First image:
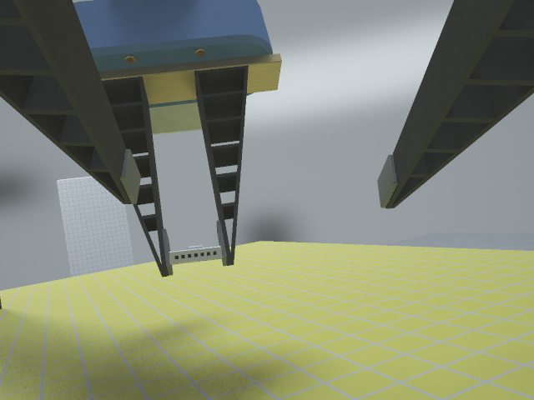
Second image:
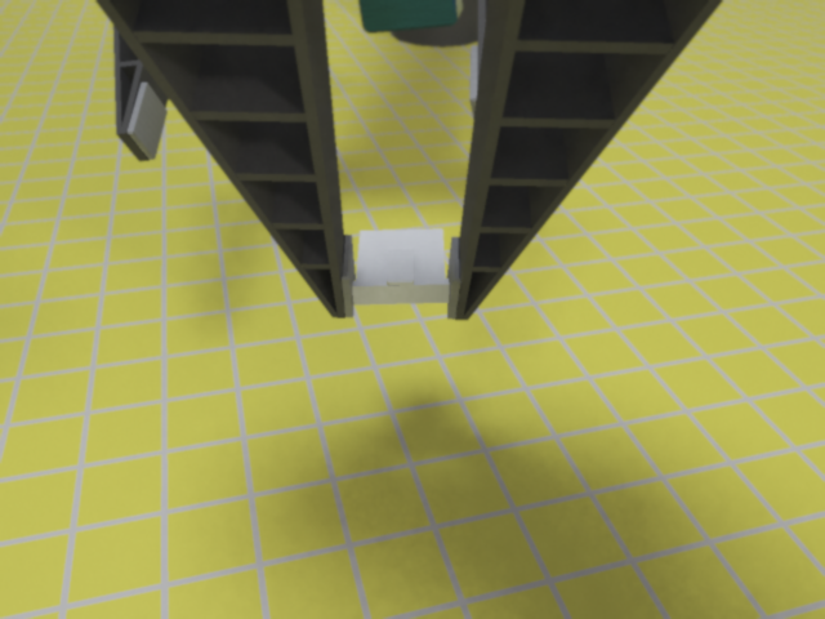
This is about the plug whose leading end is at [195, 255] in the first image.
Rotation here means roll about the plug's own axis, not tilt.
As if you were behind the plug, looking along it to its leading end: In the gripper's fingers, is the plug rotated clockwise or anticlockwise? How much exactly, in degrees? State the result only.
Anticlockwise, 3 deg
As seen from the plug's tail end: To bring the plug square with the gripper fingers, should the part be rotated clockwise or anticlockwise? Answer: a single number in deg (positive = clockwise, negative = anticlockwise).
3
